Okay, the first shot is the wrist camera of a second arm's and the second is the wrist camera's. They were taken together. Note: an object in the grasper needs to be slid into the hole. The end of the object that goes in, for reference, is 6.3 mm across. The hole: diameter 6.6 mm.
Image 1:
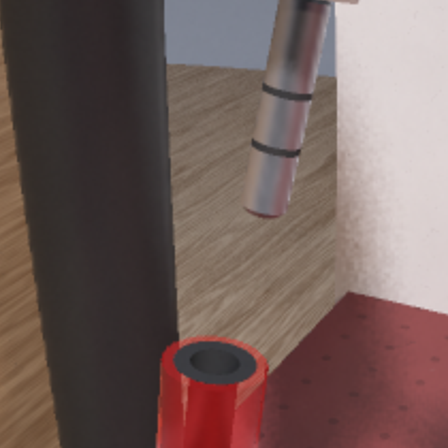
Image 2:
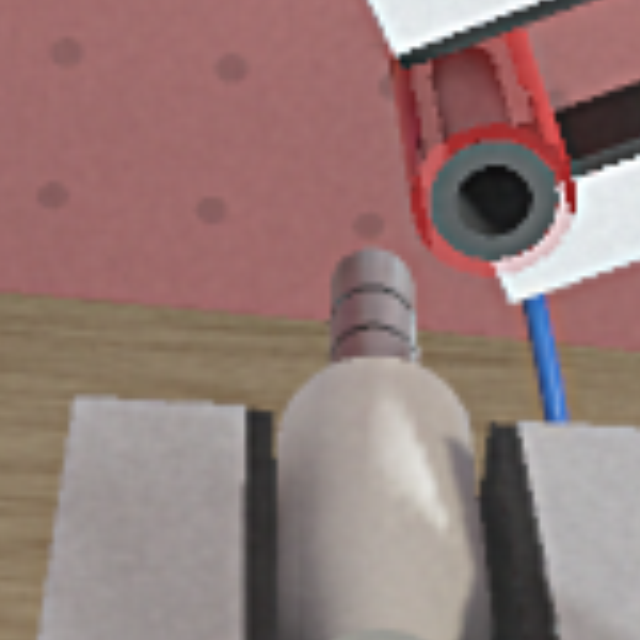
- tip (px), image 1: (262, 212)
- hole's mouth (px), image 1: (215, 362)
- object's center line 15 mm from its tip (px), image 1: (284, 105)
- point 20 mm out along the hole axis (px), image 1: (227, 221)
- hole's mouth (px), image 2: (494, 201)
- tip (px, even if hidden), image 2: (371, 282)
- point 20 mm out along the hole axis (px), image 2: (518, 307)
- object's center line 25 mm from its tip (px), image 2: (374, 414)
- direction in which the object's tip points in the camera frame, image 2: [0.09, -0.41, 0.91]
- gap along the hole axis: 17.7 mm
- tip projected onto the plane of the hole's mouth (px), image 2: (361, 190)
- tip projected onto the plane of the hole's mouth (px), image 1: (249, 328)
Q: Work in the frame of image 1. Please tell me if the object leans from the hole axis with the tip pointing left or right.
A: left
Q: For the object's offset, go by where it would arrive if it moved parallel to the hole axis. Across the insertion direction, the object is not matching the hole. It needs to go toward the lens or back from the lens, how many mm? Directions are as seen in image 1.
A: Toward the lens, 10.5 mm.
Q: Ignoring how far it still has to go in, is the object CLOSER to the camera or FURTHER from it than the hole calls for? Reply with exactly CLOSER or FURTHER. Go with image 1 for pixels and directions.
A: FURTHER
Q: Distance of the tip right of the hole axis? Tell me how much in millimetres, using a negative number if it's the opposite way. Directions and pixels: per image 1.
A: 4.3
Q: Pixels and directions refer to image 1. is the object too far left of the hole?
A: no
